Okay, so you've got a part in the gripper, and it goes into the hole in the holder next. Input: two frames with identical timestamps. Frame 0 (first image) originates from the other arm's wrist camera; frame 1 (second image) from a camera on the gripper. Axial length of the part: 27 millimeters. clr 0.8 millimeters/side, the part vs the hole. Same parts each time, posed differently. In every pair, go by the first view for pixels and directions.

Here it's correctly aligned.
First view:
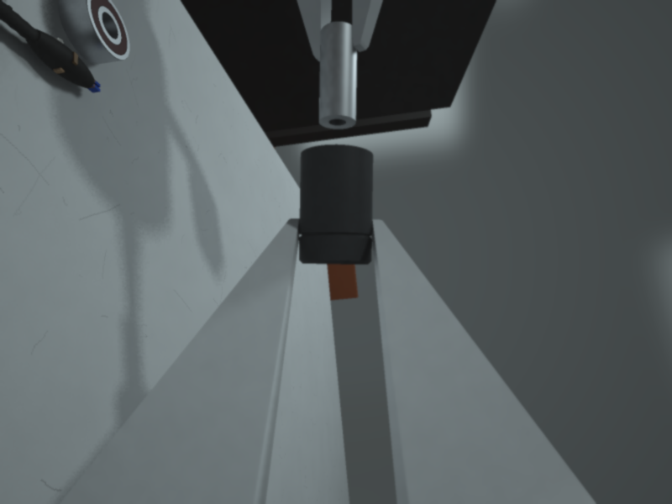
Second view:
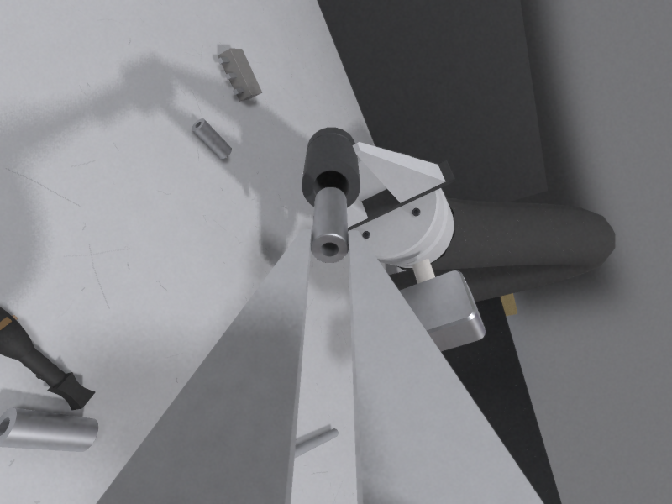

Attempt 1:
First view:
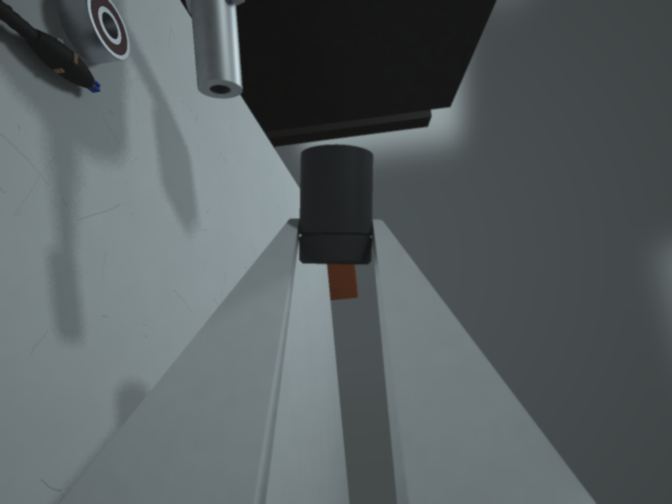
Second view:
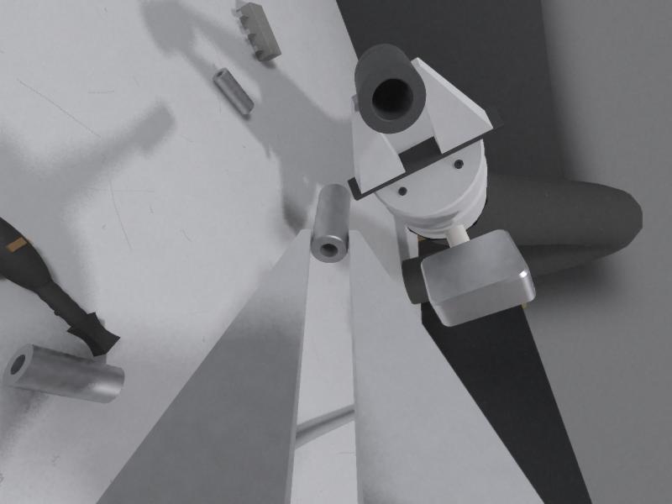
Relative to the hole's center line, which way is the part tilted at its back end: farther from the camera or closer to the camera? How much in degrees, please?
closer, 1°
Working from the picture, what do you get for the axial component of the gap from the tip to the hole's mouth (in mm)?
12.1 mm
